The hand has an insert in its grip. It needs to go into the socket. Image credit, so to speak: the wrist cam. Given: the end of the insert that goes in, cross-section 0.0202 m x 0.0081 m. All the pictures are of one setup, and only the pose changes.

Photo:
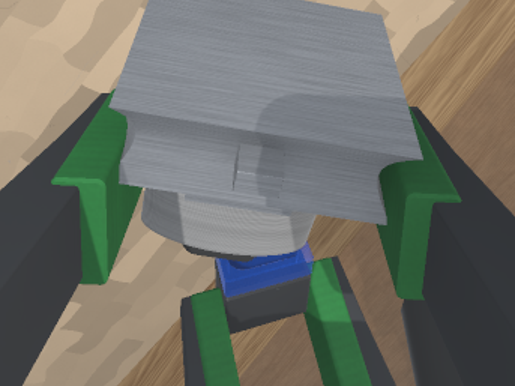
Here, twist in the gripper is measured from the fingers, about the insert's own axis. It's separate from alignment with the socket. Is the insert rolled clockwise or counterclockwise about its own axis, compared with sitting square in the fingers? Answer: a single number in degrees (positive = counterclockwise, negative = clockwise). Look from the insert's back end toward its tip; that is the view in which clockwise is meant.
0

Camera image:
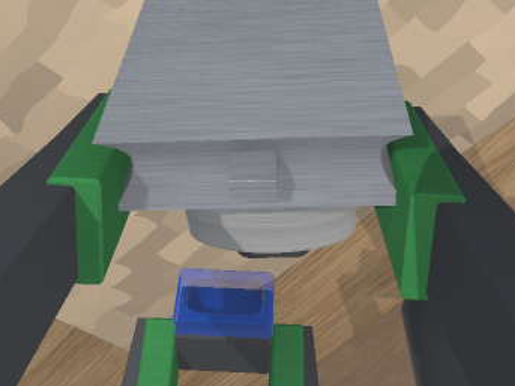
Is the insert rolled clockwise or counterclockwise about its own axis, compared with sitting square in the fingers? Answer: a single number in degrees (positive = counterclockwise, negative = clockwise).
0

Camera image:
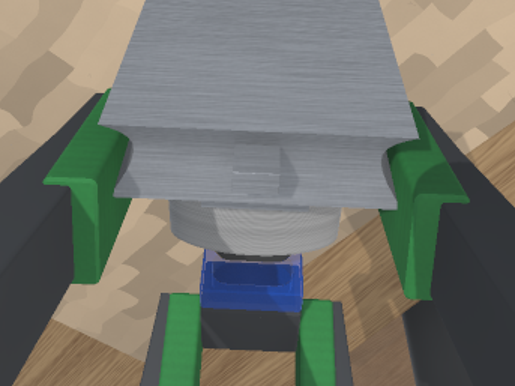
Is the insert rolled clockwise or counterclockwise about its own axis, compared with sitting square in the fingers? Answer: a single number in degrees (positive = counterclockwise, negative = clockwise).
0

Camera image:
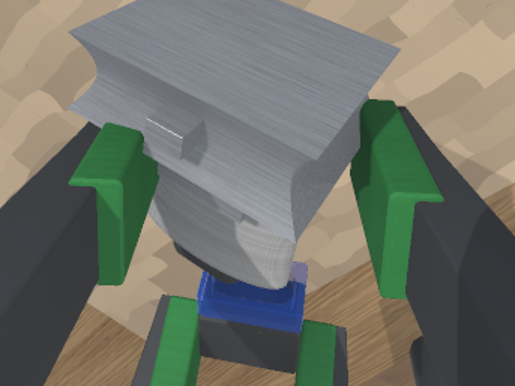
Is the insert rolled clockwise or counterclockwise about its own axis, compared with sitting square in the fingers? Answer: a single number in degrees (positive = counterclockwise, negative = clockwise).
-29

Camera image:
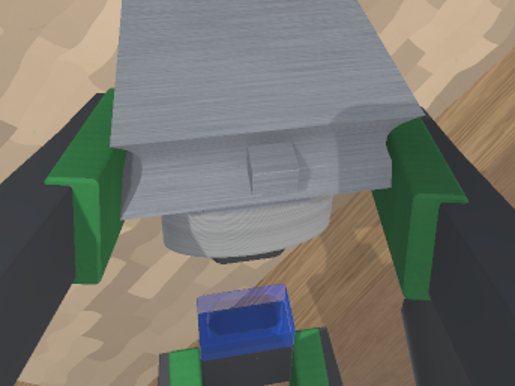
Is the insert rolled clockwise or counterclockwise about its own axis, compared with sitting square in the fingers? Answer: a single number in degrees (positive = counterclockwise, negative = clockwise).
11

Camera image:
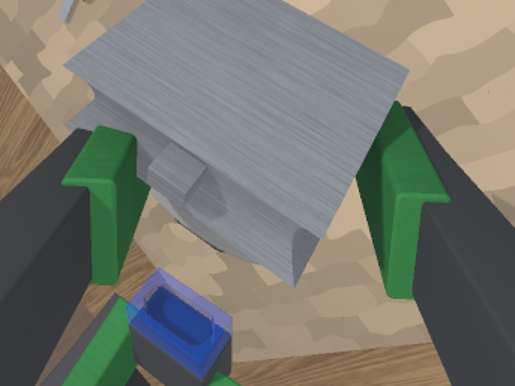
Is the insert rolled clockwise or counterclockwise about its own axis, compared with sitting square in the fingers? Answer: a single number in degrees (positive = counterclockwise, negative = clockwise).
-29

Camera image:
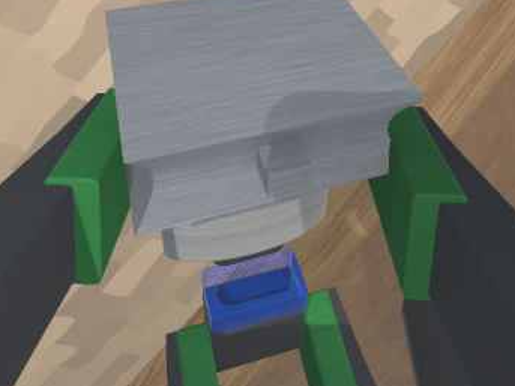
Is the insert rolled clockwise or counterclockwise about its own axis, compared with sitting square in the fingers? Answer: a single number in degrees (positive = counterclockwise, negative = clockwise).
19

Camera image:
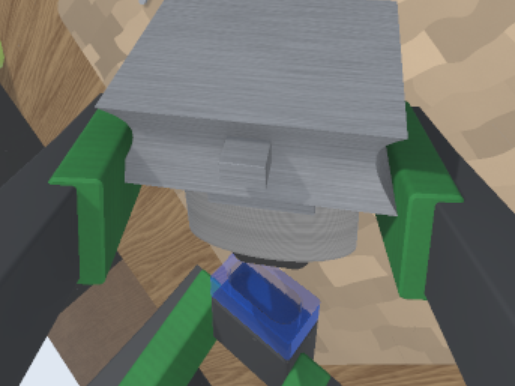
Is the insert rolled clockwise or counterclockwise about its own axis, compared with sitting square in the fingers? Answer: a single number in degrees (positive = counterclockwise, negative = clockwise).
-9
